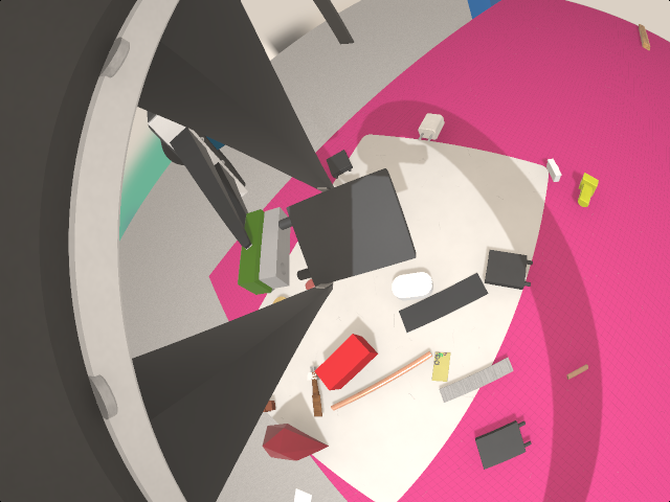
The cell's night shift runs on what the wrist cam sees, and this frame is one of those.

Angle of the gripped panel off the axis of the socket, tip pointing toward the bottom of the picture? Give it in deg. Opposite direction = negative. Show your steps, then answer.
Tip at x=289, y=250
50 mm back along its center line: x=376, y=221
If it were straight, that would be at x=380, y=230
The difference has a component of 10.3 px toward the top of the picture
At about 2.03 px/mm, that's 10.3 / 2.03 = 5.1 mm
Its rear end leans asin(5.1 / 50) = 6° that way, so its tip points toward the bottom of the picture
Answer: 6
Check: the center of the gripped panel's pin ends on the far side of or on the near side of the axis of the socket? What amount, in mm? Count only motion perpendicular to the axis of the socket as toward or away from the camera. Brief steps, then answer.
Tip at x=289, y=250, socket at x=283, y=245
Gap along the axis ≈ 4.1 mm
Pushed straight in, it lands at x=283, y=252
Its miss has a component of 2.4 px to the near side
Scale that way ≈ 0.75 px/mm
Offset = 2.4 / 0.75 = 3.2 mm
Answer: Near side, 3.2 mm
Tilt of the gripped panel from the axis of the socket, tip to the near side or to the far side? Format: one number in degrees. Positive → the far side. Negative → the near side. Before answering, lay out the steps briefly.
If it were straight, the gripped panel would be seen about 66° from end-on
It's seen about 61° from end-on
Its rear end leans 66 - 61 = 5° to the near side, so its tip points to the far side
Answer: 5
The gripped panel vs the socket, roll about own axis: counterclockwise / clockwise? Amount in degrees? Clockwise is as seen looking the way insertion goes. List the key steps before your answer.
Across its tip, its midline runs from x=278, y=220 to x=300, y=280
Matched to the socket, that would run from x=289, y=224 to x=290, y=280
So it's rolled about 37° counterclockwise
Answer: Counterclockwise, 37°
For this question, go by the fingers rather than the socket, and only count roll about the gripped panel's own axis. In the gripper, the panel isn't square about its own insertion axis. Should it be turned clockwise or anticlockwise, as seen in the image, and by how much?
clockwise, 10°
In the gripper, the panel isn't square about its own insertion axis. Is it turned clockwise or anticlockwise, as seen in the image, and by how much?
anticlockwise, 10°
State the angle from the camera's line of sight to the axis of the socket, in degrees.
65°
